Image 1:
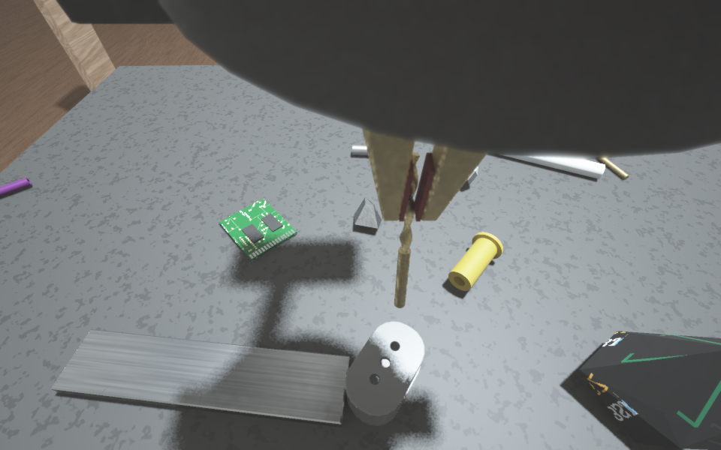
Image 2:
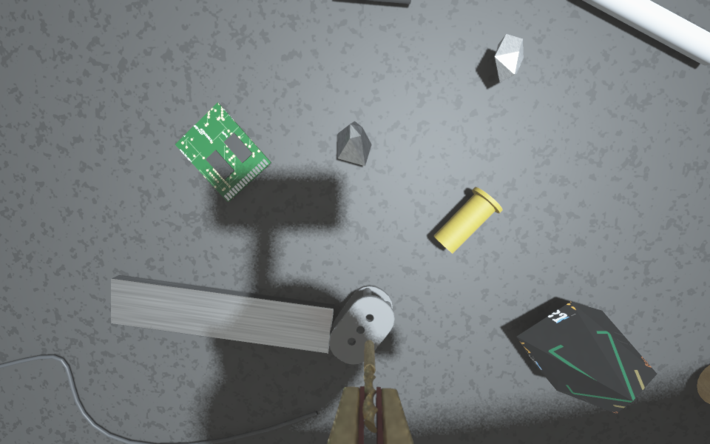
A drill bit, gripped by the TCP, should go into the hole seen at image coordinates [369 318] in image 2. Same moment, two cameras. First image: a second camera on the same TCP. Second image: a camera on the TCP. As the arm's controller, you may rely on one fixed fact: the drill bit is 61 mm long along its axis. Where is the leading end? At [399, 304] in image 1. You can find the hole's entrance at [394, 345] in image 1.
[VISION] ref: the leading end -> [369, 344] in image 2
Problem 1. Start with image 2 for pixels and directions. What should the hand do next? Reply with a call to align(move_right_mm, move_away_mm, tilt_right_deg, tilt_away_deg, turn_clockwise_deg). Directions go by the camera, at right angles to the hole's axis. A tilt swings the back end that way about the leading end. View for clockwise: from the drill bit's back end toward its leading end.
align(0.3, 3.0, 0, 12, 0)

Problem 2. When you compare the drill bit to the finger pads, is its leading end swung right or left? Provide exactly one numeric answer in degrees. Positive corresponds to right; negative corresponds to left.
0

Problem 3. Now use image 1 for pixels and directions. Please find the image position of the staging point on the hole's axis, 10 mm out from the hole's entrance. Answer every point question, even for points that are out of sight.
[396, 336]

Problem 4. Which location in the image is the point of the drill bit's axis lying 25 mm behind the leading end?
[404, 255]

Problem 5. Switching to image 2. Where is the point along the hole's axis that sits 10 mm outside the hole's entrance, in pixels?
[369, 327]

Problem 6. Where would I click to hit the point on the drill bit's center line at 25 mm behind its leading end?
[369, 367]

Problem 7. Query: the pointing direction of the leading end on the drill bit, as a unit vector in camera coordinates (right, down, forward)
[0.04, 0.04, 1.00]

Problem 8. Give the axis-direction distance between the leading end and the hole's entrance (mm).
31.9

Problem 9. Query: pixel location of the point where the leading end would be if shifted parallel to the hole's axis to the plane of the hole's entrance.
[369, 312]

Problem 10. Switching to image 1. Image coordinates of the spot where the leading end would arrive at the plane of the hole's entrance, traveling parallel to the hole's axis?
[393, 339]
